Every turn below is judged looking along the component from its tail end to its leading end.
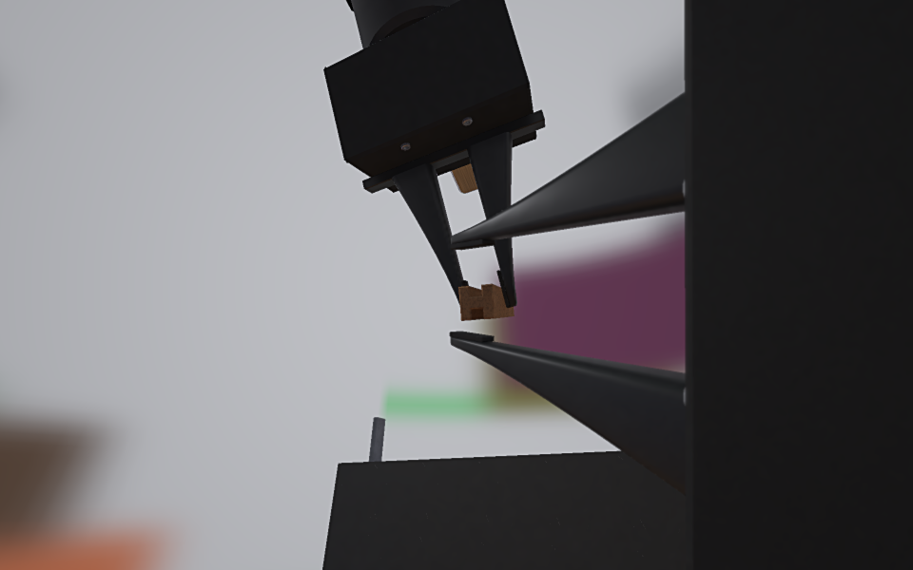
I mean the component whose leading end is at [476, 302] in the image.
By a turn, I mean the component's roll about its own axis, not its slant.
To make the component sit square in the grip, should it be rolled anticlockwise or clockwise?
clockwise
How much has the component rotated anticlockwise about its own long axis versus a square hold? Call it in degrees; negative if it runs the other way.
10
